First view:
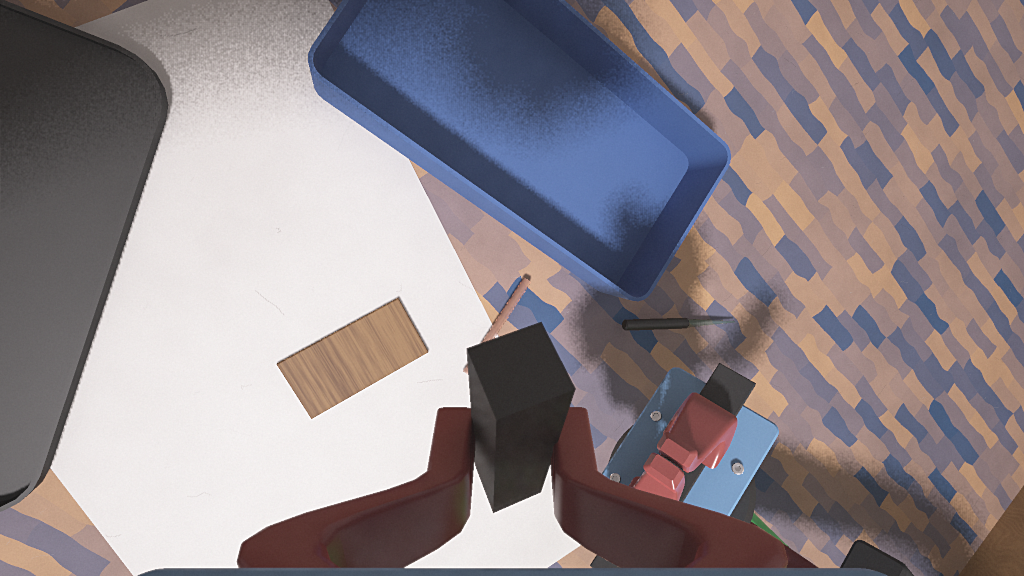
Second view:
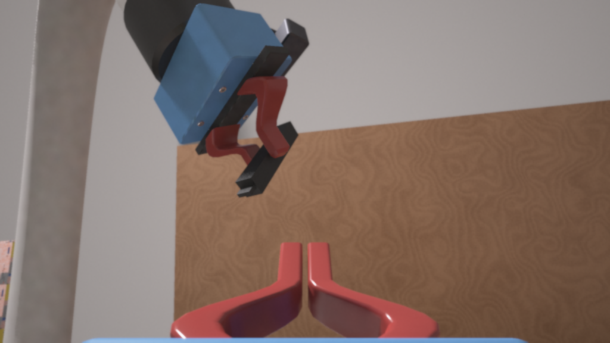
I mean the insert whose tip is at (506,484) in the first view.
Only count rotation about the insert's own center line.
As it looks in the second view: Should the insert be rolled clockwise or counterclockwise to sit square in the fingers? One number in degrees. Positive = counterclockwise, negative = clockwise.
23
